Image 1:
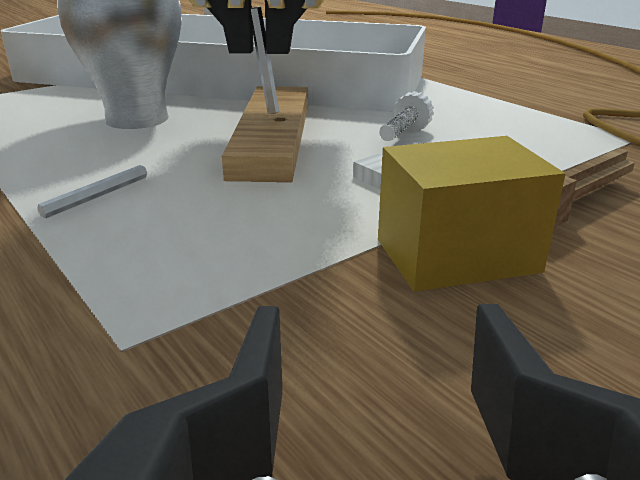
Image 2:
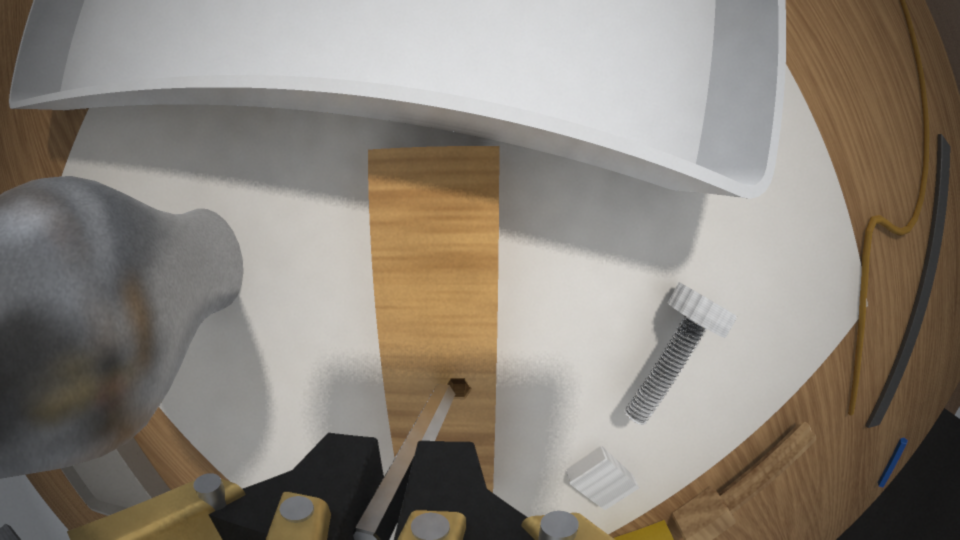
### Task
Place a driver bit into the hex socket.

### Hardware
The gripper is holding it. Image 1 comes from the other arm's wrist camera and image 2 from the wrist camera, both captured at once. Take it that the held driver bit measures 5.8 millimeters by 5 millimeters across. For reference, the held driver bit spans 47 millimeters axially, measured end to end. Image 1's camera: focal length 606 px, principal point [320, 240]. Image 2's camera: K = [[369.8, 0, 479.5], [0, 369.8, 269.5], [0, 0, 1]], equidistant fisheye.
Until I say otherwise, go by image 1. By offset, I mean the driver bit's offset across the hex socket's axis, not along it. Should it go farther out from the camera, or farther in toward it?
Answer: Farther in toward the camera, 1.0 mm.
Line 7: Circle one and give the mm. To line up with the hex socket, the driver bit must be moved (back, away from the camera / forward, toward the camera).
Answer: Forward, toward the camera, 1.0 mm
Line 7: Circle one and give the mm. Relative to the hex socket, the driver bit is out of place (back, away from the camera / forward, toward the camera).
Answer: Back, away from the camera, 1.0 mm
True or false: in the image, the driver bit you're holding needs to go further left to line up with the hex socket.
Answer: False
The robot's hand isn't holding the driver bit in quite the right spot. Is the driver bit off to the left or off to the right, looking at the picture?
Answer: It's off to the left.
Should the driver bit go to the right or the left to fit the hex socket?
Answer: It should go to the right.
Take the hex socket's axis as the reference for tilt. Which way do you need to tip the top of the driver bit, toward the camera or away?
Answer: toward
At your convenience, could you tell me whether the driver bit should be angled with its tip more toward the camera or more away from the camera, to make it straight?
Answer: Away
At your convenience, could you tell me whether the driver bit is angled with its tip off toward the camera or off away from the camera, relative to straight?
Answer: Toward
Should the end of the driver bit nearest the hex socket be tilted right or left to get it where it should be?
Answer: left
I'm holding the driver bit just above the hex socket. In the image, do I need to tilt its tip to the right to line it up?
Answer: No
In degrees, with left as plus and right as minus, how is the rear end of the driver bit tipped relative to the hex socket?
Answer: +8°
